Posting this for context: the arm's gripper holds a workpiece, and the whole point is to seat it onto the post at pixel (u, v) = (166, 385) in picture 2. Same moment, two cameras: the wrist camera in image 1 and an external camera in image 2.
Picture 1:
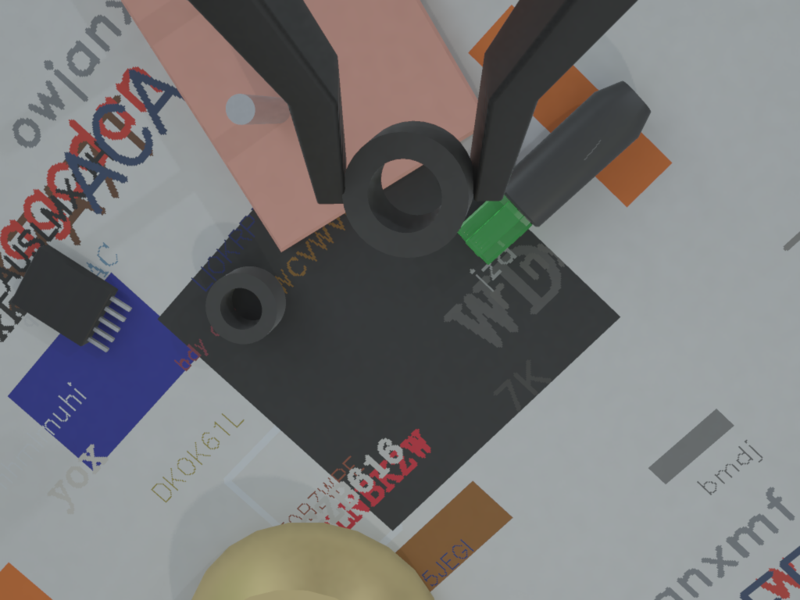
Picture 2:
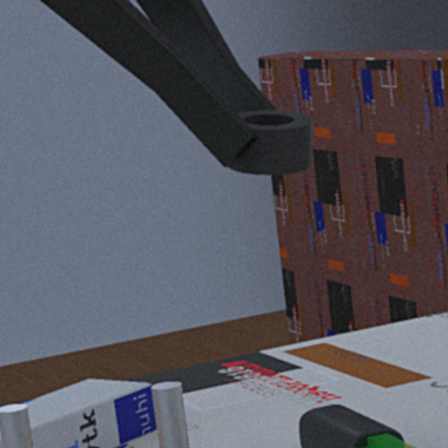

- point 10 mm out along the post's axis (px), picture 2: [160, 338]
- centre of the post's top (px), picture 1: [240, 109]
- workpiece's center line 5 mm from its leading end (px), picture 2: [268, 142]
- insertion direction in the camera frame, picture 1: [0.10, -0.22, 0.97]
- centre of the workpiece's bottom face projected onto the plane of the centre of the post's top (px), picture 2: [288, 339]
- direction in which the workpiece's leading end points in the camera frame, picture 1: [0.18, -0.37, 0.91]
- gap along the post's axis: 40 mm
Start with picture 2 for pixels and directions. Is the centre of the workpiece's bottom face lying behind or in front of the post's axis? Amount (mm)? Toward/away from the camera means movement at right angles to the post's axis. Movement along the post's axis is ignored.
behind, 31 mm
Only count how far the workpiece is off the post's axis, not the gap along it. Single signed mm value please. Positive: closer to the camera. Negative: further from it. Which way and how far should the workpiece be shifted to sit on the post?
31
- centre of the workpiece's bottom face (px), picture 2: [268, 164]
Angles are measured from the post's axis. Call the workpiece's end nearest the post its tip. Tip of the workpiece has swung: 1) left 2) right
1
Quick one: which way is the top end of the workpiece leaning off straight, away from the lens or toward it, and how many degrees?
Toward the lens, 8°
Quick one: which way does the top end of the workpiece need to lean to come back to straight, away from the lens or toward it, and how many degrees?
Away from the lens, 8°
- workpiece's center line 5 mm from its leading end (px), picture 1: [410, 188]
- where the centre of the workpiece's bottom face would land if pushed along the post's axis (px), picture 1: [431, 166]
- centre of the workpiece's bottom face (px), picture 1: [415, 181]
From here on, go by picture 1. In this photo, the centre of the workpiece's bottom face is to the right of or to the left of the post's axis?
right
